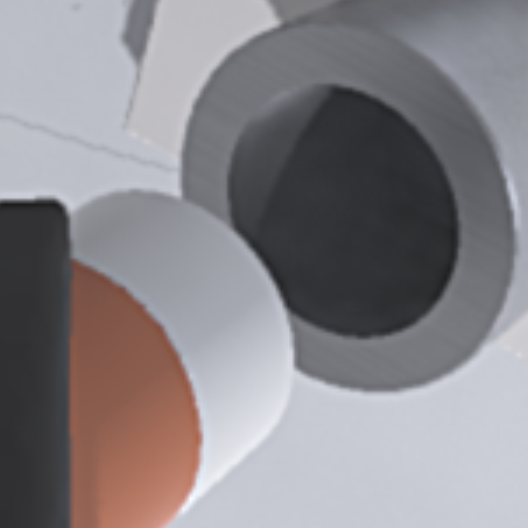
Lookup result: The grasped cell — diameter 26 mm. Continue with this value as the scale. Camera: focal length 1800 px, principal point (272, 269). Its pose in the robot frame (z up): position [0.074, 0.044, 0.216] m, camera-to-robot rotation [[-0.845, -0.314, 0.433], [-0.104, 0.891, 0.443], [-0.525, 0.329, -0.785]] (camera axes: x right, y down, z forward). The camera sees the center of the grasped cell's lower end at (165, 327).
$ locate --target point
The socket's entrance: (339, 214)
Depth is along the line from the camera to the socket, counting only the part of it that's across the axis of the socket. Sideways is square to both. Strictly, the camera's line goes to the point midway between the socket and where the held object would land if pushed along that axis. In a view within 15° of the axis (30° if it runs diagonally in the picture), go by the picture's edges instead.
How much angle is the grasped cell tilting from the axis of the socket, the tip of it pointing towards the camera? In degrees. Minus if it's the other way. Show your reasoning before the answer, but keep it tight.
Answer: Tip at (165, 327)
10 mm back along its center line: (102, 373)
If it were straight, that would be at (96, 370)
The difference has a component of 2.8 px closer to the camera
At about 8.58 px/mm, that's 2.8 / 8.58 = 0.3 mm
Its back end leans asin(0.3 / 10) = 2° that way, so its tip points farther from the camera
Final answer: -2
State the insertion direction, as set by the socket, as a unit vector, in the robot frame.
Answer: [0.00, 0.00, -1.00]
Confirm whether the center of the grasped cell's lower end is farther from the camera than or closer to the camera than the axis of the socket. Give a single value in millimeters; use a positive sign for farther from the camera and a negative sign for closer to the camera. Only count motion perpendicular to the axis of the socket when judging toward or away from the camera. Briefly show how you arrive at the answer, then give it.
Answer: Tip at (165, 327), socket at (339, 214)
Gap along the axis ≈ 28.6 mm
Pushed straight in, it lands at (328, 226)
Its miss has a component of 16.4 px farther from the camera
Scale that way ≈ 8.12 px/mm
Offset = 16.4 / 8.12 = 2.0 mm
Final answer: +2.0
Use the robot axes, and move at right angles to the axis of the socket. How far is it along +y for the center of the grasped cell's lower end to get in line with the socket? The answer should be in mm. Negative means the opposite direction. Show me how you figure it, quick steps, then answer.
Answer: Move down in the image ≈ -0.5 mm, along [-0.71, 0.71, 0.00]
Move farther from the camera ≈ -2.0 mm, along [0.71, 0.71, 0.00]
y: -0.5 × 0.71 + -2.0 × 0.71 = -1.8 mm
Final answer: -1.8
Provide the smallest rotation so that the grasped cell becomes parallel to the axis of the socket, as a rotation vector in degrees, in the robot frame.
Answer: [1, 3, 0]
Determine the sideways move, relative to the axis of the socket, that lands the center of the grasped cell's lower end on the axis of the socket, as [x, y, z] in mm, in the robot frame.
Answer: [-1.1, -1.8, 0.0]
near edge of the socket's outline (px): (436, 154)
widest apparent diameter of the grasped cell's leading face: 294 px
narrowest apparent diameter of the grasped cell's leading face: 224 px
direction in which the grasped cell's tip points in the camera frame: [0.48, -0.36, 0.80]
